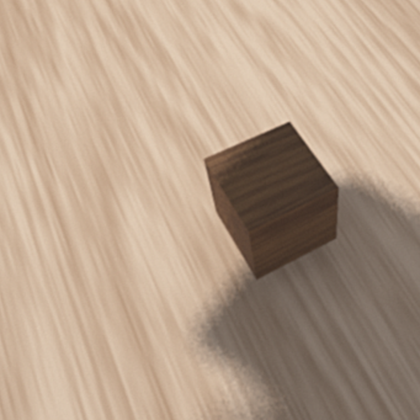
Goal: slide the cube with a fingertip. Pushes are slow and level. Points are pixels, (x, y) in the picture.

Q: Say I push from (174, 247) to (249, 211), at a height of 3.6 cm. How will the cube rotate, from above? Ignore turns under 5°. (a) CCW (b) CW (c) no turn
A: a

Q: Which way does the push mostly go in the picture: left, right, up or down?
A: right
